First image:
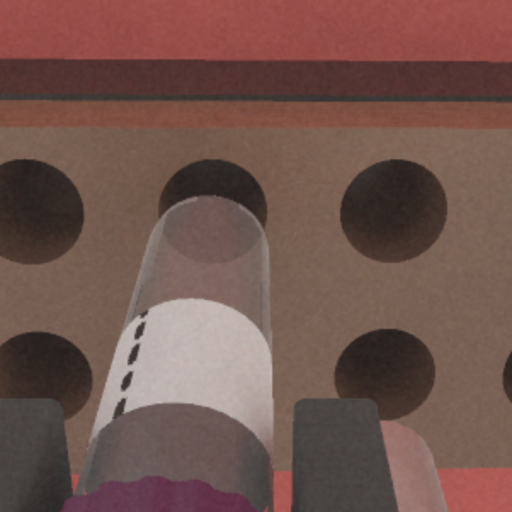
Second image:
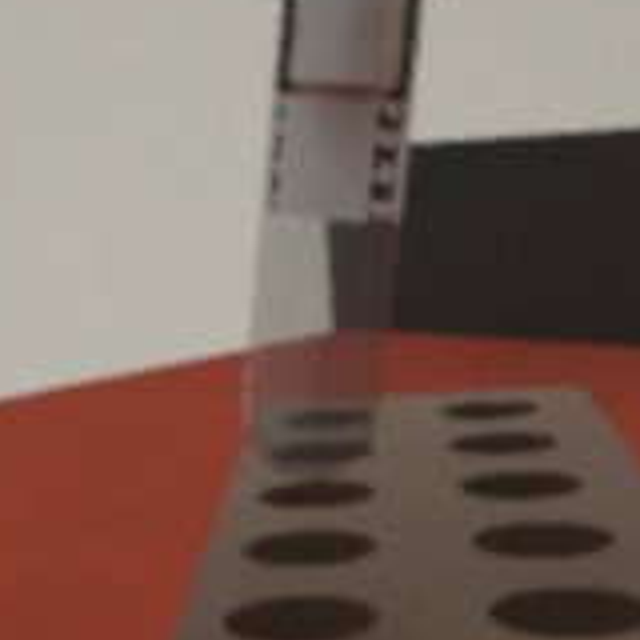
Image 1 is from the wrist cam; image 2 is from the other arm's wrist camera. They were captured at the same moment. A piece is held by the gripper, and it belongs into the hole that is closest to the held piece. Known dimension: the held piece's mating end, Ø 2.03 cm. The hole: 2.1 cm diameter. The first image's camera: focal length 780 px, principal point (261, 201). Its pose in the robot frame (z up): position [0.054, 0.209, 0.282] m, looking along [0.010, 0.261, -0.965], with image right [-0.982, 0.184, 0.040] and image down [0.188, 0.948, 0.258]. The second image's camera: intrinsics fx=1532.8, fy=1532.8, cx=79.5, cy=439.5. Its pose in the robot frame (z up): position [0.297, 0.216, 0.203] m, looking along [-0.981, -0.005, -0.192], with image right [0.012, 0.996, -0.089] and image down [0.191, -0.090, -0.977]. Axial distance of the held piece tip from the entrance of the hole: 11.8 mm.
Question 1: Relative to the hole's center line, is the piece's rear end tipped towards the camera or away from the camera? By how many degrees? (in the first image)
away, 9°
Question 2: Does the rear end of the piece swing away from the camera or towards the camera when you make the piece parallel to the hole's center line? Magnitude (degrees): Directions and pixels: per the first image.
towards, 9°
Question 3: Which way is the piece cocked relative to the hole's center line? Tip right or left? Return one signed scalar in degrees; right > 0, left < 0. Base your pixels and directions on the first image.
1
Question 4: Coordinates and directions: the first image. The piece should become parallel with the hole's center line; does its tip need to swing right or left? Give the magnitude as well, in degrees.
left, 1°
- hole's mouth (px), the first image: (212, 212)
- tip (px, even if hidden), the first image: (211, 229)
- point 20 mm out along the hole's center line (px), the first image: (210, 244)
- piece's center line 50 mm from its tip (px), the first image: (187, 413)
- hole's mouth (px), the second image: (309, 547)
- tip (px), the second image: (303, 474)
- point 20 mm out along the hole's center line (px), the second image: (301, 422)
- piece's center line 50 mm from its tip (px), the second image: (337, 147)
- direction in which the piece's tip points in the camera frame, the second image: [-0.06, 0.96, 0.26]
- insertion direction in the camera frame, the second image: [0.09, 0.98, 0.19]
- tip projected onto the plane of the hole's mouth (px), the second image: (308, 547)
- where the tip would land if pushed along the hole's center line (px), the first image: (213, 211)
